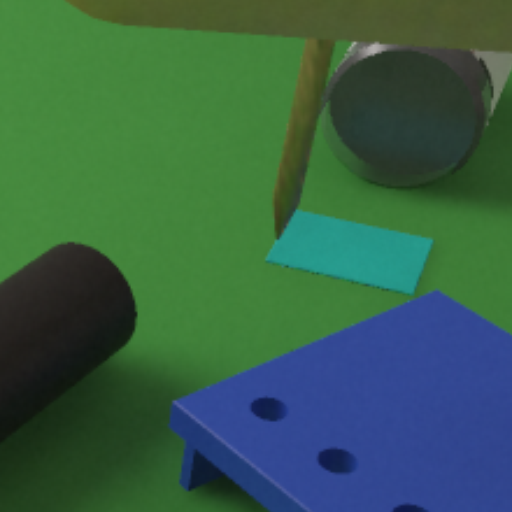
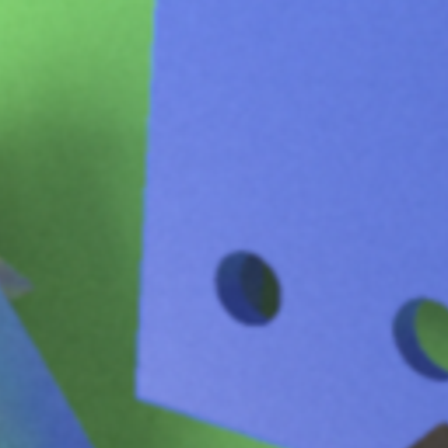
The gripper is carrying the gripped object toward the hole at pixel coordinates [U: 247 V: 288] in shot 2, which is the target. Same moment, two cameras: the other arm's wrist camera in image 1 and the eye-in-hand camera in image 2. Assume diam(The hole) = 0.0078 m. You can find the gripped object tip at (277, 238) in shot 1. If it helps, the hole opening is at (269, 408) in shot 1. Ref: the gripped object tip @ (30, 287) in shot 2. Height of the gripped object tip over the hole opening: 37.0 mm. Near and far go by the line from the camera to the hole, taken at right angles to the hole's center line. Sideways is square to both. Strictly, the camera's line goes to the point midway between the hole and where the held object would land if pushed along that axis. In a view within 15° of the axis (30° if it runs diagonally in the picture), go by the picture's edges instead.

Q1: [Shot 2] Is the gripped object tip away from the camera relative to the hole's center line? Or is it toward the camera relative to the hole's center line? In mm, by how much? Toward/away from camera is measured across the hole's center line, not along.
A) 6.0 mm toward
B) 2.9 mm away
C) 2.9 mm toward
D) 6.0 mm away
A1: D
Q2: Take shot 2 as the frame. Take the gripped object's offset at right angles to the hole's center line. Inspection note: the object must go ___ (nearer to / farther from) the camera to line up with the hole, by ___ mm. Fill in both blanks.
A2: Nearer to, 6.0 mm
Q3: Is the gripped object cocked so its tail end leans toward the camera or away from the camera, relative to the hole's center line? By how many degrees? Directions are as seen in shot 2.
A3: Can't tell exactly from this view: somewhere between 3 degrees toward and 25 degrees away. A closer look or another angle would help.
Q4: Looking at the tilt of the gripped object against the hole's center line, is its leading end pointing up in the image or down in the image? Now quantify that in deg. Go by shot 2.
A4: Can't tell exactly from this view: probably between 15 degrees up and 13 degrees down. A closer look or another angle would help.
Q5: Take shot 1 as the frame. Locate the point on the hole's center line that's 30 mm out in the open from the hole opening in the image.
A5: (293, 286)
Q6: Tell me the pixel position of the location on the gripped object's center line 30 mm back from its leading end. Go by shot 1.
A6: (310, 86)
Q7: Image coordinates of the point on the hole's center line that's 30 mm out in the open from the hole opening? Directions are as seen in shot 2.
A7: (125, 309)
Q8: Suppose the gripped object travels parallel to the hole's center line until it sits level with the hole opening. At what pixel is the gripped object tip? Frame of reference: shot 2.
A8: (190, 264)
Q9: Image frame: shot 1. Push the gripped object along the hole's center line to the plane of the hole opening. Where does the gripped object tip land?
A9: (249, 390)
